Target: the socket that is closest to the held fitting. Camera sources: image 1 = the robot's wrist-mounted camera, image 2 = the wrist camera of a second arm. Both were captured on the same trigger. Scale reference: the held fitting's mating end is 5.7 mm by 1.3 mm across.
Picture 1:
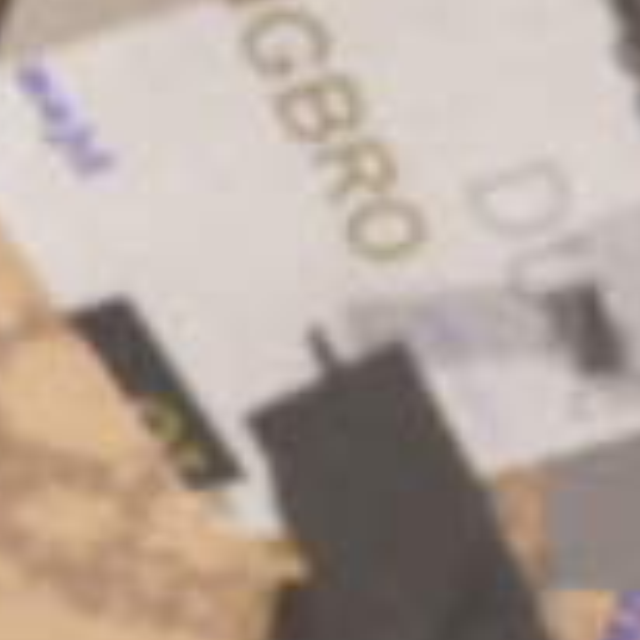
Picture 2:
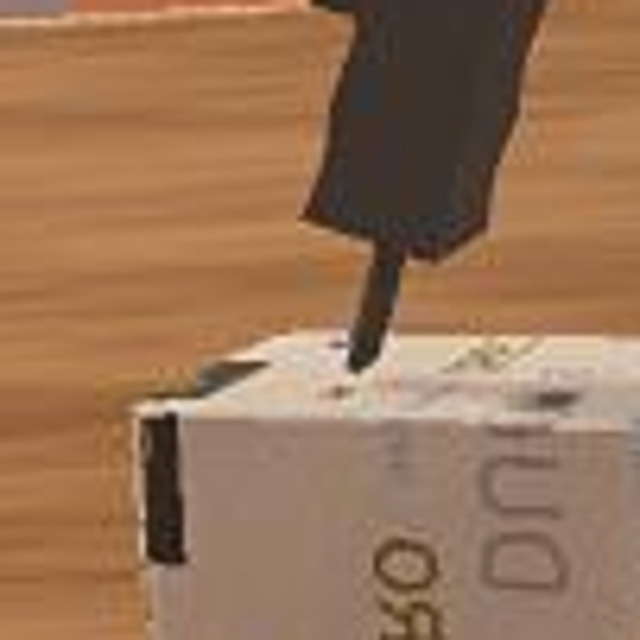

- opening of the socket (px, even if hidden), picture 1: (354, 399)
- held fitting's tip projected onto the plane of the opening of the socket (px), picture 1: (330, 343)

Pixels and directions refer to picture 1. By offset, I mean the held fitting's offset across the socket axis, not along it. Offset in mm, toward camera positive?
3.9 mm

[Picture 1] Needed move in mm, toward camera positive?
-3.9 mm

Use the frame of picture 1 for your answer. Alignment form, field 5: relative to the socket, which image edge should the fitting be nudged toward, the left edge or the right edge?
Right edge
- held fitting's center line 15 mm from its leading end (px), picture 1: (386, 494)
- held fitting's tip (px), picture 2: (360, 364)

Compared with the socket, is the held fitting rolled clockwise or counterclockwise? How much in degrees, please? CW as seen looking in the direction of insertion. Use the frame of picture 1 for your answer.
1° clockwise

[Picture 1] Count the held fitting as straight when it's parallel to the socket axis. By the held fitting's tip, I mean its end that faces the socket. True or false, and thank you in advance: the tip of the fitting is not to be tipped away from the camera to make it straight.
True

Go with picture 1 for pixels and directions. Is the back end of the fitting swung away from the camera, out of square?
No
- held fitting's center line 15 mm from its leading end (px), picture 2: (407, 181)
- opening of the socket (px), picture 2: (336, 392)
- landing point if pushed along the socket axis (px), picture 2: (361, 382)
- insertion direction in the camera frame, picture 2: [0.06, 1.00, 0.06]
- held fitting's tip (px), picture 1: (327, 357)

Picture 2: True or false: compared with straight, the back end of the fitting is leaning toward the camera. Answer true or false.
true

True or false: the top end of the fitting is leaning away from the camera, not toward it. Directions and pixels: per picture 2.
False

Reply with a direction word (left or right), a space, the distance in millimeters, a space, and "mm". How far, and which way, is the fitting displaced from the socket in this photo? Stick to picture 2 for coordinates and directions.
right 2.0 mm

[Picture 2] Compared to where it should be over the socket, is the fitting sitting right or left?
right
